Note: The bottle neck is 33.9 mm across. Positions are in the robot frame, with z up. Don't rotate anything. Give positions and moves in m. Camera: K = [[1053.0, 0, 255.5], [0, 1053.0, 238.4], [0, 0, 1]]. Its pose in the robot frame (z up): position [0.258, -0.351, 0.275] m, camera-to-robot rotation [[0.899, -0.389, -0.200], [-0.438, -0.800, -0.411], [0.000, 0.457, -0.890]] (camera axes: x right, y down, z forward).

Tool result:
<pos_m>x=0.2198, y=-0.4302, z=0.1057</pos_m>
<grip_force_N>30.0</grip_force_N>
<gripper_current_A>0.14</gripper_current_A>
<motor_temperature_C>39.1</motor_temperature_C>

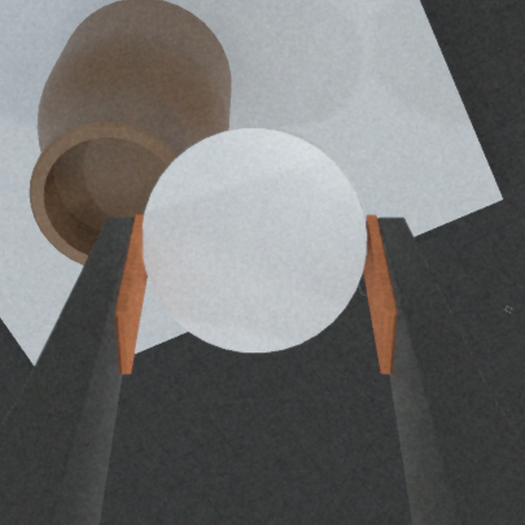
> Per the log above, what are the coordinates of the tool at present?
x=0.2198, y=-0.4302, z=0.1057

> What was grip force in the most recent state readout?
30.0 N

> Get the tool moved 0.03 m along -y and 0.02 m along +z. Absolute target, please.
x=0.2198, y=-0.4602, z=0.1257
